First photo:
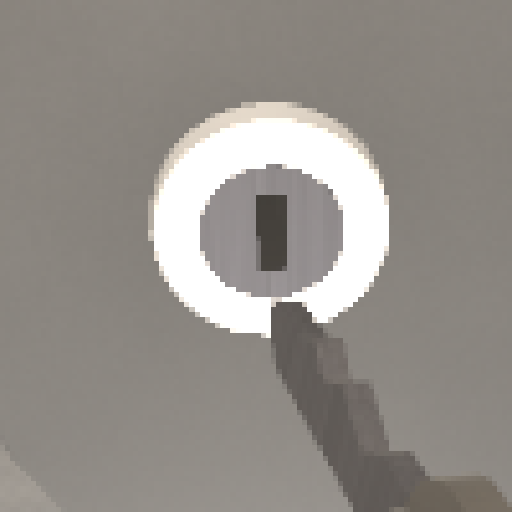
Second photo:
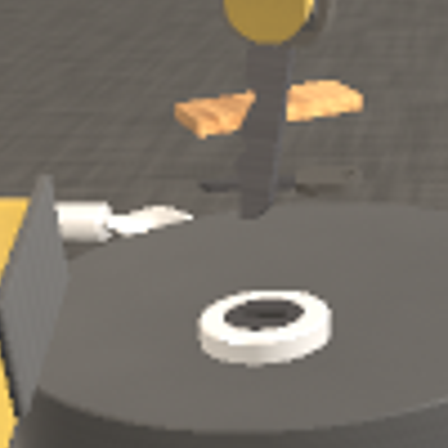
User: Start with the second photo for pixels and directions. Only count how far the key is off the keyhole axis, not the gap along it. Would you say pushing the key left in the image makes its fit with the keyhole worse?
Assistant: Yes
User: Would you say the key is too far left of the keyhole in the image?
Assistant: Yes
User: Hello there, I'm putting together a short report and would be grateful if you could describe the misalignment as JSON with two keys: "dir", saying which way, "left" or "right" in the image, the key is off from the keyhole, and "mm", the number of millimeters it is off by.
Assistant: {"dir": "left", "mm": 1}
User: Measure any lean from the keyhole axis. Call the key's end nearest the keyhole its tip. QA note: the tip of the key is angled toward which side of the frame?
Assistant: Left
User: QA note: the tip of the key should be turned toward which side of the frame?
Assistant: Right
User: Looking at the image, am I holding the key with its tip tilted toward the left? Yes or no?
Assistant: Yes
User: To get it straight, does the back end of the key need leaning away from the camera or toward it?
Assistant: Toward the camera
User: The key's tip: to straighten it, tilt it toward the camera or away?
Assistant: Away, by 13.0°.
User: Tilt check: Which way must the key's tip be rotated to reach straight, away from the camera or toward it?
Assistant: The tip must be rotated 13.0° away from the camera.
